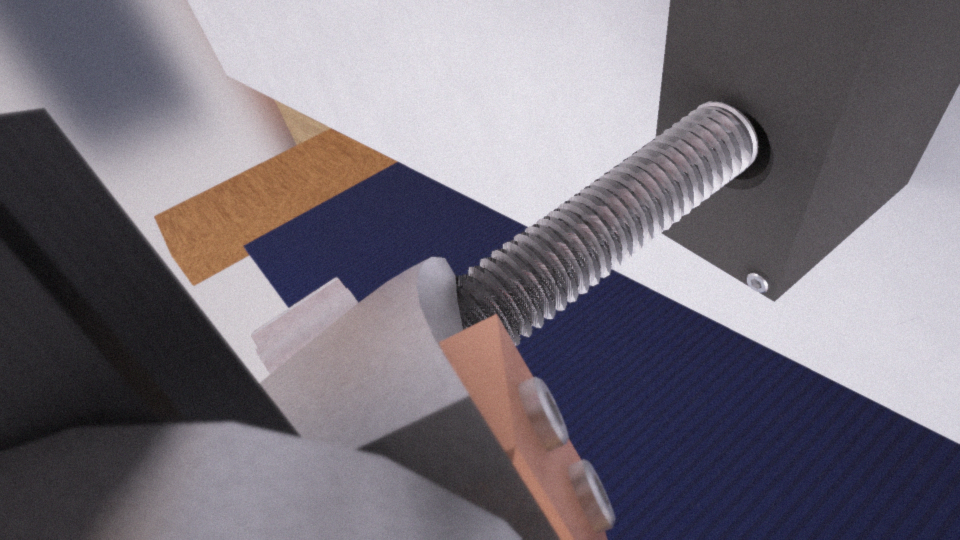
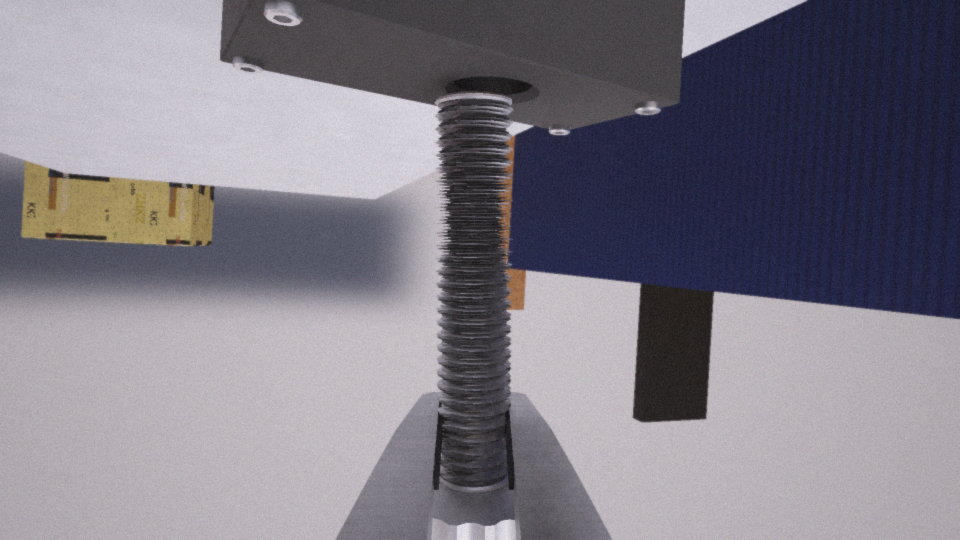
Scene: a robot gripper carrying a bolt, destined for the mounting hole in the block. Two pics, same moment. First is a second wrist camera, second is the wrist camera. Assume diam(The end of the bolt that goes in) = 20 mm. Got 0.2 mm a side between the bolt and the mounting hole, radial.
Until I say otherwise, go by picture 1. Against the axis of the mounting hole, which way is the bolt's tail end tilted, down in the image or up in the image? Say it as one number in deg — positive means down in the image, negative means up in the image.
+1
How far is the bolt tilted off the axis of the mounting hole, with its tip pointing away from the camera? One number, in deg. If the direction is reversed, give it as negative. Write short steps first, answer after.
If it were straight, the bolt would be seen about 44° from end-on
It's seen about 49° from end-on
Its tail end leans 49 - 44 = 5° away from the camera, so its tip points toward the camera
So: -5
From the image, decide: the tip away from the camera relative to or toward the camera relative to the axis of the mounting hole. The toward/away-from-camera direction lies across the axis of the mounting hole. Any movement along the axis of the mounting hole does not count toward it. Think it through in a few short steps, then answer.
Picture 1: tip at [725, 135], mounting hole at [728, 148]
Picture 2: tip at [474, 99], mounting hole at [492, 91]
Let g be the gap along the axis, d the offset away from picture 1's camera, and s the offset downward in picture 1
s ≈ -3.1 mm
In picture 1 it looks -1.1 mm out along the axis: 0.7 g + 0.71 d + 0.01 s = -1.1
In picture 2 it looks 2.0 mm out along the axis: 0.96 g + 0.25 d - 0.11 s = 2.0
Solving: g = 2.9 mm, d = -4.3 mm
So: toward
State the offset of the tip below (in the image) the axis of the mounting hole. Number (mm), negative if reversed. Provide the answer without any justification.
-3.1
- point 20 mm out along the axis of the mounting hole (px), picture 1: [677, 184]
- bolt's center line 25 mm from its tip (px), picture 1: [654, 187]
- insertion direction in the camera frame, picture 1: [0.79, -0.51, 0.34]
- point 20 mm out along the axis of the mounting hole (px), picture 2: [488, 169]
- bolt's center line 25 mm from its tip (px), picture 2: [474, 198]
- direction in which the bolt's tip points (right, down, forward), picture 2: [0.00, -1.00, -0.07]
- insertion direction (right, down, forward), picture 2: [0.06, -1.00, -0.01]
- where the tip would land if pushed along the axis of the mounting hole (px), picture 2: [474, 87]
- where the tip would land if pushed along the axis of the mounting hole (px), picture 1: [732, 130]
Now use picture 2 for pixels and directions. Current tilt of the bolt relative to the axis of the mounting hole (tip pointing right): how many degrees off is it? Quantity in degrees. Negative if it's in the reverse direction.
-3
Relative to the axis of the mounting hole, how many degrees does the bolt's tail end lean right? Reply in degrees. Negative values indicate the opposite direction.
+3
